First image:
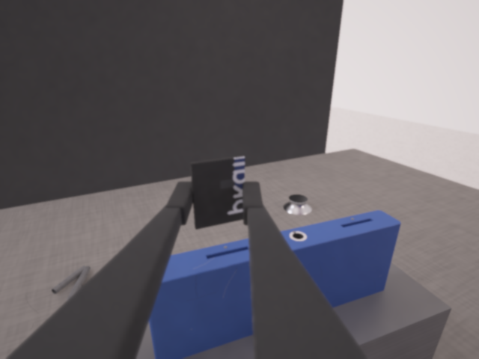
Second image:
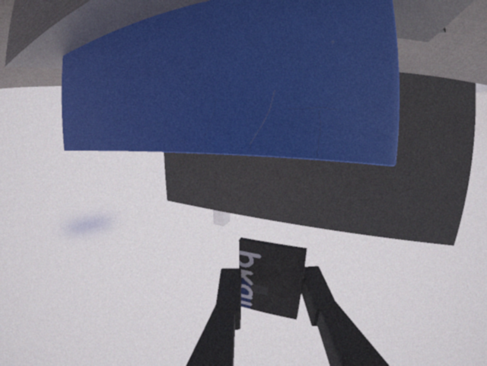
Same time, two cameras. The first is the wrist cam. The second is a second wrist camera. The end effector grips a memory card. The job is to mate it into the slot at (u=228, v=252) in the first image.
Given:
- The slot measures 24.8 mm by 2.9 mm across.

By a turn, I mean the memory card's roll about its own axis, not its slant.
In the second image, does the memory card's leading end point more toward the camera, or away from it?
Toward
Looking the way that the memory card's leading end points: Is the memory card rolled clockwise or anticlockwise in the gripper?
Anticlockwise
